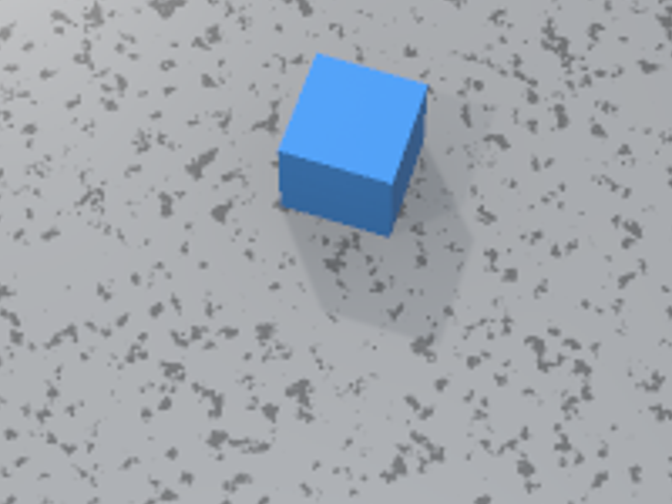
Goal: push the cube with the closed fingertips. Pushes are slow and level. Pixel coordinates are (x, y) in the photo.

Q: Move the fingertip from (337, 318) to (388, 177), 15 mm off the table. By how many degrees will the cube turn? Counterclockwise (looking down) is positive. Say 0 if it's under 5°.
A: 30
